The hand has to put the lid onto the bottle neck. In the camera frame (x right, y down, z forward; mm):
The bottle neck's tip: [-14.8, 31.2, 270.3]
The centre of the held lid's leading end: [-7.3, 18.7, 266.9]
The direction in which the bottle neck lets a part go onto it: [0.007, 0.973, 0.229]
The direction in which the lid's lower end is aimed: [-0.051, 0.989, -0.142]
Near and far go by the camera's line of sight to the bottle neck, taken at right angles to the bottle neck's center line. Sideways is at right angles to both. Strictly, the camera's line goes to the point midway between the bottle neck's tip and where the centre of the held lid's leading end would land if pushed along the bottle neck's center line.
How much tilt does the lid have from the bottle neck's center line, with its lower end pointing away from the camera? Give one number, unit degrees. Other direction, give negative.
-21
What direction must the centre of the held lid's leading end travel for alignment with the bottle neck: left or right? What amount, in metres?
0.0076 m left
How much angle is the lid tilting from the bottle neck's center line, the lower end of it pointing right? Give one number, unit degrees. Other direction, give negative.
-4
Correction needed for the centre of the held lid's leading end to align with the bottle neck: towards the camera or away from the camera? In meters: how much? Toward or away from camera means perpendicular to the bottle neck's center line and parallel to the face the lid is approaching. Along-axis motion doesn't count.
0.0008 m away
